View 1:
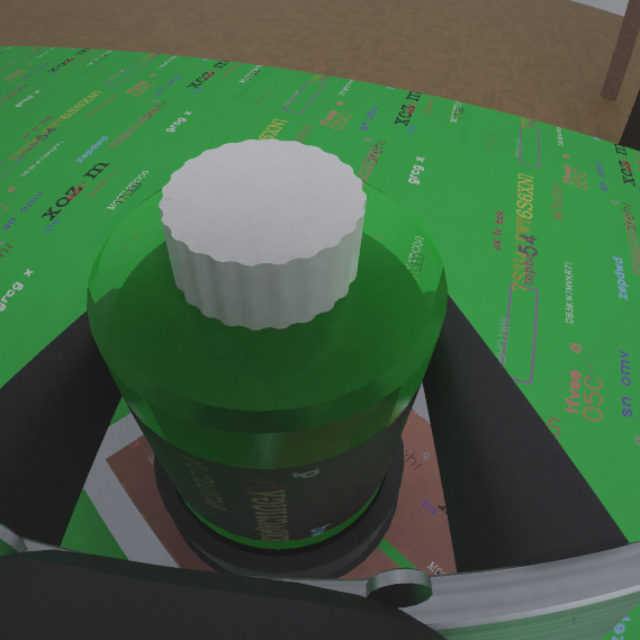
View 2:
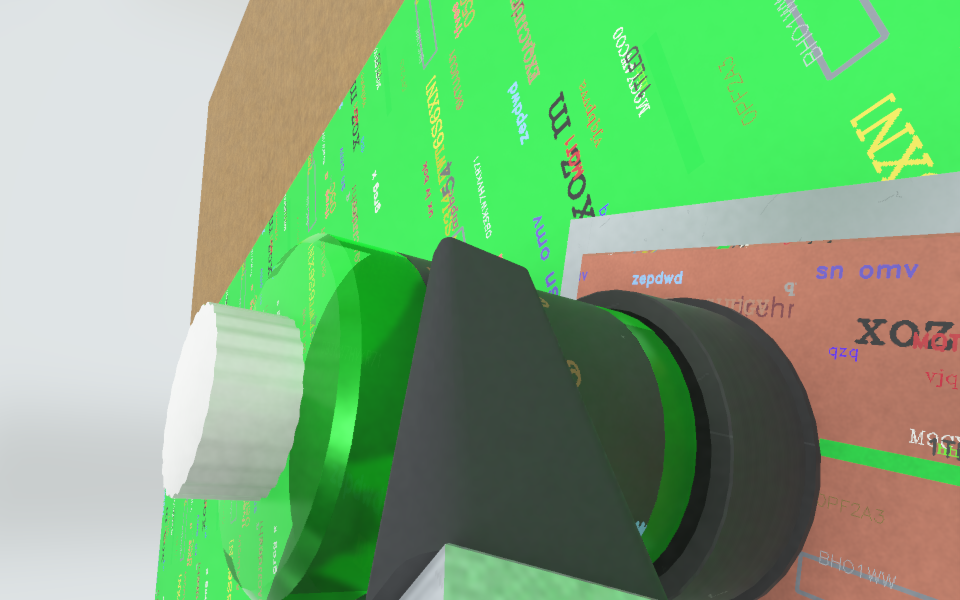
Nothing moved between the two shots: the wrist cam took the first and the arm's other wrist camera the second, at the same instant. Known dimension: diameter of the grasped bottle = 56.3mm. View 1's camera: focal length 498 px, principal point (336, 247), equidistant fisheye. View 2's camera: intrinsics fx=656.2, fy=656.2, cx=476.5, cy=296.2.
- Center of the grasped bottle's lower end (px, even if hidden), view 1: (277, 446)
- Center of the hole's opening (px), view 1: (277, 448)
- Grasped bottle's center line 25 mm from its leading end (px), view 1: (273, 400)
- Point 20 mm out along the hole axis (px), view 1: (271, 415)
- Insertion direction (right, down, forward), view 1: [-0.04, 0.71, 0.70]
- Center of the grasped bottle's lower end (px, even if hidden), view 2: (590, 442)
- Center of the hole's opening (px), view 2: (594, 443)
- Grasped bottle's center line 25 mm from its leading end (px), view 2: (495, 431)
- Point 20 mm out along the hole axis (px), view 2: (520, 439)
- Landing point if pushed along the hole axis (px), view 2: (594, 442)
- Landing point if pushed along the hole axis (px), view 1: (277, 448)
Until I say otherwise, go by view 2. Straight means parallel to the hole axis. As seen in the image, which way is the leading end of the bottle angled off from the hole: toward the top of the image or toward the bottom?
bottom
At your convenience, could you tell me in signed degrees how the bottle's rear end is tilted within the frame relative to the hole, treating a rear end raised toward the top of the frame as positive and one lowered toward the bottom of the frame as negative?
+2°
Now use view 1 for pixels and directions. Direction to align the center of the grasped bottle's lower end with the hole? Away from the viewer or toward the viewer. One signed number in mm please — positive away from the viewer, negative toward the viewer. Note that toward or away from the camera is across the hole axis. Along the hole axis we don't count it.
-0.2
